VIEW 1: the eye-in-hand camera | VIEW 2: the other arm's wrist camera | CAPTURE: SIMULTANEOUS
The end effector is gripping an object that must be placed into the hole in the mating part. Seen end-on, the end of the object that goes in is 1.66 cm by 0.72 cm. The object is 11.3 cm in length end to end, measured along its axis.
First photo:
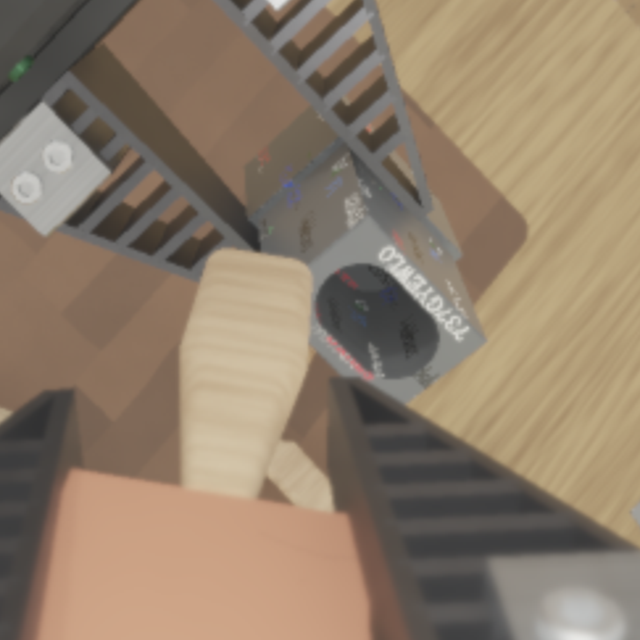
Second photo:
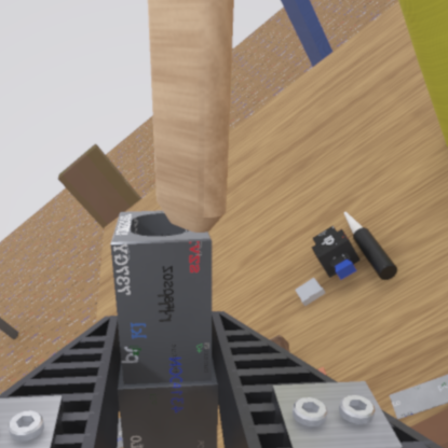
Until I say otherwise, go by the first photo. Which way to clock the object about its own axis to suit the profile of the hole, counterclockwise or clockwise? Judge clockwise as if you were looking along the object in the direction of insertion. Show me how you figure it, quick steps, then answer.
Across its leading end, its midline runs from (228, 262) to (291, 272)
Matched to the hole, that would run from (238, 244) to (281, 289)
So it's rolled about 38° counterclockwise
Answer: clockwise

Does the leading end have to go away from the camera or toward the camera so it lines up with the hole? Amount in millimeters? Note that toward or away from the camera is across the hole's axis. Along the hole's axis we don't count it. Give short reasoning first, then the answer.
The first photo: leading end at (260, 267), hole at (377, 323)
The second photo: leading end at (190, 224), hole at (160, 223)
Let g be the gap along the axis, d the offset away from the first photo's camera, and s the offset to the right in the first photo
s ≈ -17.1 mm
In the first photo it looks -13.1 mm out along the axis: 0.46 g + 0.88 d + 0.08 s = -13.1
In the second photo it looks -0.4 mm out along the axis: 0.97 g + 0.19 d + 0.12 s = -0.4
Solving: g = 4.8 mm, d = -15.8 mm
Answer: away, 15.8 mm

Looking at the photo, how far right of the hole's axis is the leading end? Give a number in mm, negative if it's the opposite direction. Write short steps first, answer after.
Leading end at (260, 267), hole at (377, 323)
Gap along the axis ≈ 4.8 mm
Pushed straight in, it lands at (259, 255)
Its miss has a component of 105.5 px left
Scale that way ≈ 6.18 px/mm
Offset = 105.5 / 6.18 = 17.1 mm
Answer: -17.1

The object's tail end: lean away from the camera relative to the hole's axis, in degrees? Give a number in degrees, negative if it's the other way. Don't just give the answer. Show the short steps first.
If it were straight, the object would be seen about 24° from end-on
It's seen about 19° from end-on
Its tail end leans 24 - 19 = 5° toward the camera, so its leading end points away from the camera
Answer: -5

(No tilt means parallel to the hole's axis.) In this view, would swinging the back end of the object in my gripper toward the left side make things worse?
Yes

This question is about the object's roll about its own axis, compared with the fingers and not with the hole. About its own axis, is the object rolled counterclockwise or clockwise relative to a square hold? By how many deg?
clockwise, 10°
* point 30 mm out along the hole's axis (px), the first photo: (401, 417)
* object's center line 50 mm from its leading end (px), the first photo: (234, 404)
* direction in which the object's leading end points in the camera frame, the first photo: [0.09, -0.46, 0.88]
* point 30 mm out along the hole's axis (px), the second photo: (154, 85)
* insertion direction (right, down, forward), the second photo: [0.03, 0.89, 0.46]
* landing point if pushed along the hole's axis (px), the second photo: (190, 248)

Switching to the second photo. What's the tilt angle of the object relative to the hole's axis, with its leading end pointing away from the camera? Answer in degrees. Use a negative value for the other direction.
7

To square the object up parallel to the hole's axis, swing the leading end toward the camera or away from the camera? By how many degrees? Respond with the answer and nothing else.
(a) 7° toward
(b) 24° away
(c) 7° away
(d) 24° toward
a
